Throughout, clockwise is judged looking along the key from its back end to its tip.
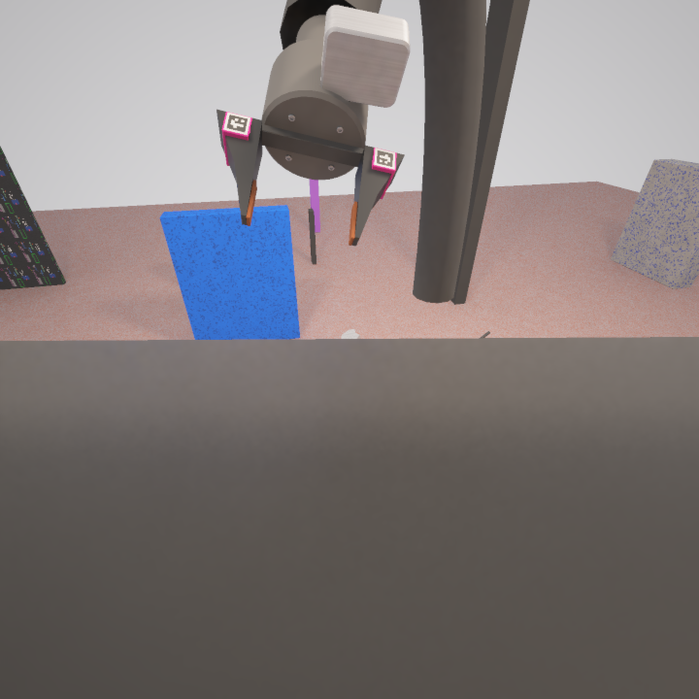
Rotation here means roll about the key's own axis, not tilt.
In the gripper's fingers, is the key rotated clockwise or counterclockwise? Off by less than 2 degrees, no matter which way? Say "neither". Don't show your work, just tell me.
Counterclockwise
